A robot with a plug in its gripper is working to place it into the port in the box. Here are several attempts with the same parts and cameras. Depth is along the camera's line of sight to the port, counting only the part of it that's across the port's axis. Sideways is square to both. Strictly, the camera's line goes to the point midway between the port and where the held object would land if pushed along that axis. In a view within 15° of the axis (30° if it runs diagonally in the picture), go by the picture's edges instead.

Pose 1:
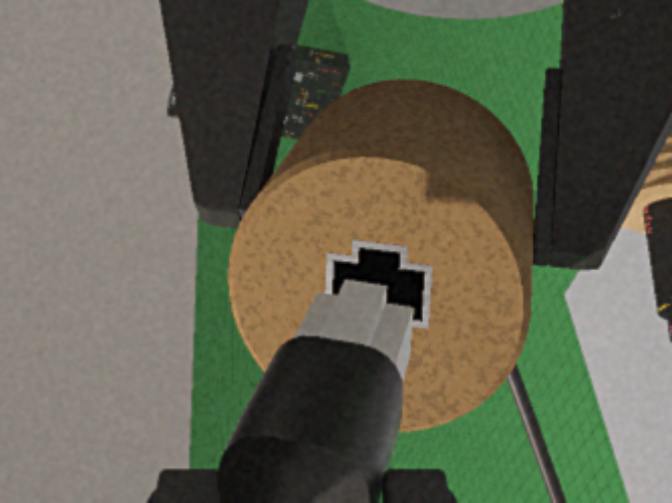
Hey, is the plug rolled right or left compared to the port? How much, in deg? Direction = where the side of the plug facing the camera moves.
1.0° right
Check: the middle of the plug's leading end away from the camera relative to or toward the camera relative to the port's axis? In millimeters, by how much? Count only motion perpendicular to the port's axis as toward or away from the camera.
2 mm toward
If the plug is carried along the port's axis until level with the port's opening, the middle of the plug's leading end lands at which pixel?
(379, 279)
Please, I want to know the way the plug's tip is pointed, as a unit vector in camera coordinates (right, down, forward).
[0.25, -0.22, 0.94]

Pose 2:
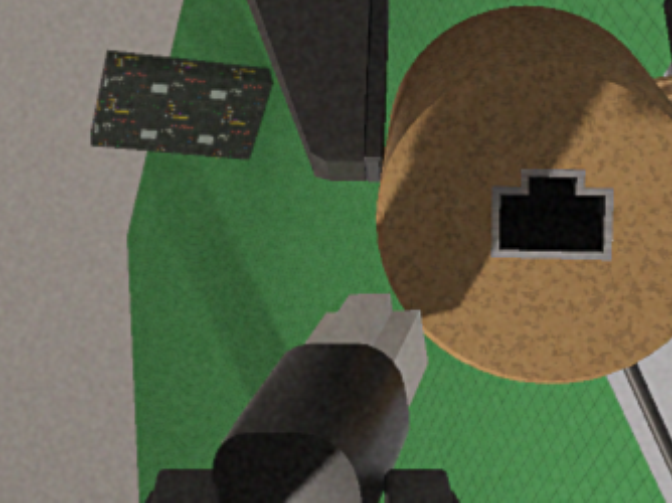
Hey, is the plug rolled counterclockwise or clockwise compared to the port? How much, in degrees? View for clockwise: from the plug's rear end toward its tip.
8.6° counterclockwise
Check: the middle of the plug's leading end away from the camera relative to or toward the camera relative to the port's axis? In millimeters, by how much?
13 mm away
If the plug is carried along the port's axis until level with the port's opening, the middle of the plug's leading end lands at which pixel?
(378, 325)
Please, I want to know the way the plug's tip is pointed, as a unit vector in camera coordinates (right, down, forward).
[0.31, -0.17, 0.94]

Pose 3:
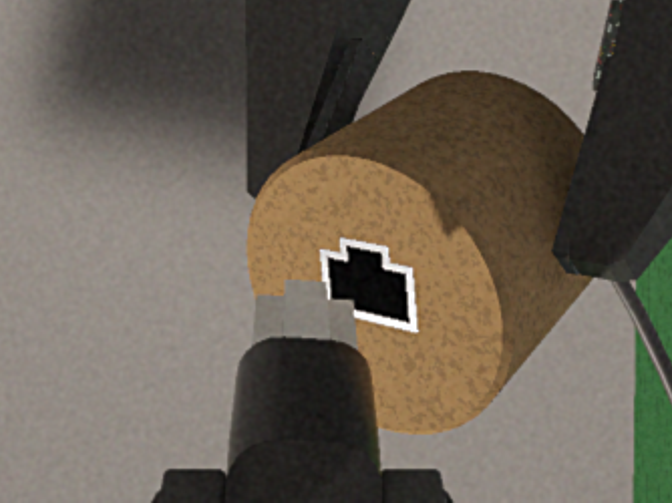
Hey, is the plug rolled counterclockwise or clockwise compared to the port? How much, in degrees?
9.3° clockwise
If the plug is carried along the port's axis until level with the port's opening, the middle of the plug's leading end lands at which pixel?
(359, 276)
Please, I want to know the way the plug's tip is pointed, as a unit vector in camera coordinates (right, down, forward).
[0.00, -0.23, 0.97]

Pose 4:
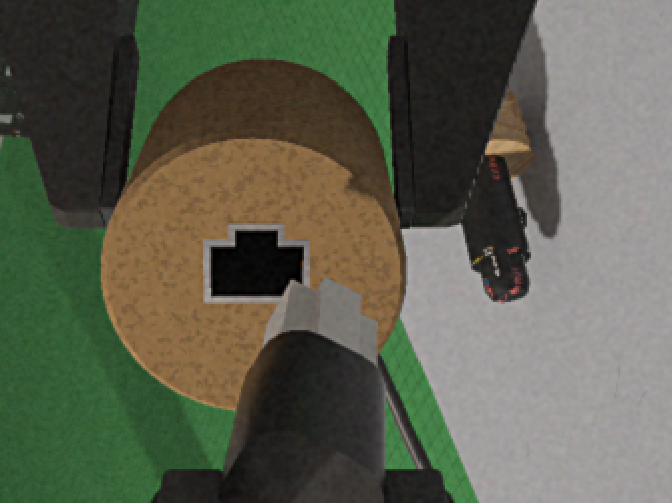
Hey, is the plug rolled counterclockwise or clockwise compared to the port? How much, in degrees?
26.8° clockwise
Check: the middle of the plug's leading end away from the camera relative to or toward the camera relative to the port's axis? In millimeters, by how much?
1 mm away
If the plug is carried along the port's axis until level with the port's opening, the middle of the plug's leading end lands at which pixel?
(320, 279)
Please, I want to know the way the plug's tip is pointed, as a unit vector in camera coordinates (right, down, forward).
[0.08, -0.23, 0.97]

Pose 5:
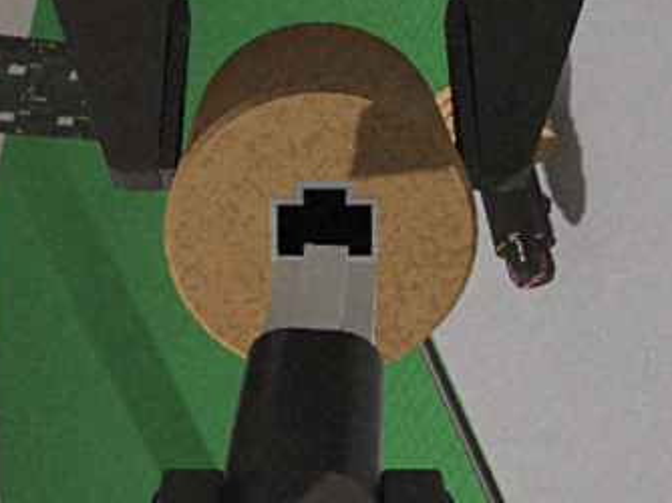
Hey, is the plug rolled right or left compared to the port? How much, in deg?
0.0°
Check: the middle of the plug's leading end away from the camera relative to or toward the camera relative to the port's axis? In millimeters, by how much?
2 mm away
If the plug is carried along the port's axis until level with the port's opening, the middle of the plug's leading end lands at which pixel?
(325, 243)
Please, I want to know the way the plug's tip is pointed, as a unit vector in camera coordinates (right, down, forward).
[0.10, -0.43, 0.90]
